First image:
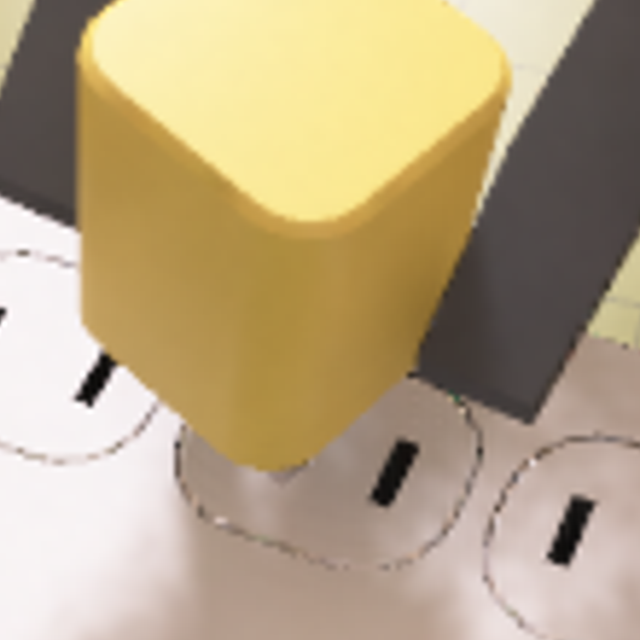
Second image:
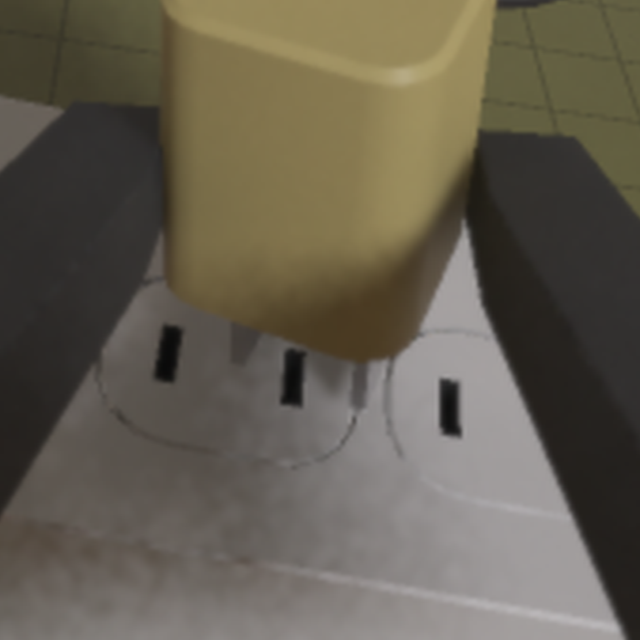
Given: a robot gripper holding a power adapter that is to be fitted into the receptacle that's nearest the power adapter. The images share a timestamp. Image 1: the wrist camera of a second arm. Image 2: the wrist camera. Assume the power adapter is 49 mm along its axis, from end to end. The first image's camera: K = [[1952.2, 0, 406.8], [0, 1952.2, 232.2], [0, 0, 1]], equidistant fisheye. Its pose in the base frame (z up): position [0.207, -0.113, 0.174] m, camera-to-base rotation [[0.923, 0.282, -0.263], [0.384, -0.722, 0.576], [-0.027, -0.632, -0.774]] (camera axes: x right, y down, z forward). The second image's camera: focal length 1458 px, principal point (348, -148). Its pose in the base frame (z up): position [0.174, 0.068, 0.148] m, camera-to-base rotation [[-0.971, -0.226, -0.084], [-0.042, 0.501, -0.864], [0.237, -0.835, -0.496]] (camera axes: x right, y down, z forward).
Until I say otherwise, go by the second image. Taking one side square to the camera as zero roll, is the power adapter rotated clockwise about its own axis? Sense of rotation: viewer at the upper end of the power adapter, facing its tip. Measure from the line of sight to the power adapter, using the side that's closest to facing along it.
yes

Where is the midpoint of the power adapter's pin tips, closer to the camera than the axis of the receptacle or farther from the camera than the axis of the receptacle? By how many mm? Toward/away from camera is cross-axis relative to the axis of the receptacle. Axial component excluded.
farther, 1.5 mm

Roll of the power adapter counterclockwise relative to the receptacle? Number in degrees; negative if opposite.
-19

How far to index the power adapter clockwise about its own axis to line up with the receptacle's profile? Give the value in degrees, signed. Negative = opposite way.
-19

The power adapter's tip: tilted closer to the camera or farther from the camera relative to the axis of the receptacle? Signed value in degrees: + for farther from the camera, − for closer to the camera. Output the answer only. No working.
2

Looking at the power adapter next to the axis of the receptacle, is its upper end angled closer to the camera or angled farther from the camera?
closer

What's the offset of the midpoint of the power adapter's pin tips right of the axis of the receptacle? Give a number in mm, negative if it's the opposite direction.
7.3

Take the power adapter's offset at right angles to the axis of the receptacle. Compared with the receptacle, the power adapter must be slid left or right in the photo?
Left

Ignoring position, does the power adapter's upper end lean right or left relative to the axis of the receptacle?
left

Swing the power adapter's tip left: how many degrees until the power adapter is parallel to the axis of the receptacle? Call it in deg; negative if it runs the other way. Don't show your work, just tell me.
10

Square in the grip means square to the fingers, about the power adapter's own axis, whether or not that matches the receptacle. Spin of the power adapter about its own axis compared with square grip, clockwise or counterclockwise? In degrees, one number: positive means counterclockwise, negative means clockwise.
-19
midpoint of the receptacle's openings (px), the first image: (326, 450)
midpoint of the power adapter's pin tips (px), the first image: (246, 415)
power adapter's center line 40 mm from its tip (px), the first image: (287, 131)
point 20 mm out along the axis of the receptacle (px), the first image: (311, 313)
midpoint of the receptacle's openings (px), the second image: (231, 365)
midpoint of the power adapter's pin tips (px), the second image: (308, 364)
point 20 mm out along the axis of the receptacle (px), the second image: (273, 222)
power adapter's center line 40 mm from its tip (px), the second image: (331, 46)
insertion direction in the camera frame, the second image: [-0.24, 0.84, 0.50]
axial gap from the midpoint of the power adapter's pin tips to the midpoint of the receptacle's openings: 1.9 mm
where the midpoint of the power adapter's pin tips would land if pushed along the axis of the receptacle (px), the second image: (304, 377)
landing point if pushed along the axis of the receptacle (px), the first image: (248, 427)
